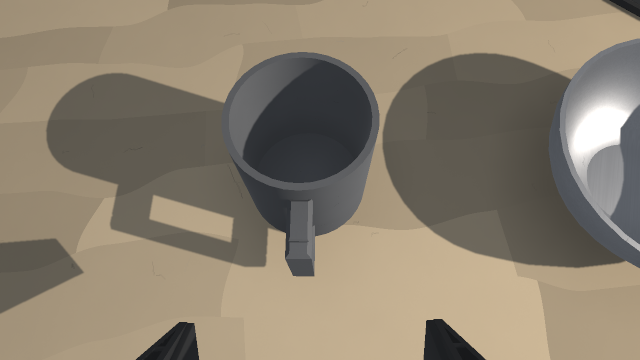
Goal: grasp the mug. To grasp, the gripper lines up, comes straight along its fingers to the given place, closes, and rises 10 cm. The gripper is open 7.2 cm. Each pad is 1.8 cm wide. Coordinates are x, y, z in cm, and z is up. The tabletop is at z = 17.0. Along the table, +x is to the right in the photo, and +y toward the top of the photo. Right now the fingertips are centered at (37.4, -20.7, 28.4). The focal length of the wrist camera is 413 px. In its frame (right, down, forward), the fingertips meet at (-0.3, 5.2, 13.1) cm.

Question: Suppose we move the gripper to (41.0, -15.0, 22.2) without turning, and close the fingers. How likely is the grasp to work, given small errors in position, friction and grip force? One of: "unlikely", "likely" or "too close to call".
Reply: unlikely

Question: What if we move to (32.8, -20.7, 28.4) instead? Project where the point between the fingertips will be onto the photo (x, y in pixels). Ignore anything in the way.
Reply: (167, 344)

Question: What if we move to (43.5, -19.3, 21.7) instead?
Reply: (442, 311)

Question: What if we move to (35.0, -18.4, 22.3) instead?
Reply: (265, 290)

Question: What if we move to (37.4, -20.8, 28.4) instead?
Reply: (310, 346)

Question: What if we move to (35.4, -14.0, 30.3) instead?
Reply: (253, 127)

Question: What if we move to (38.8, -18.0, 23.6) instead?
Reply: (346, 279)
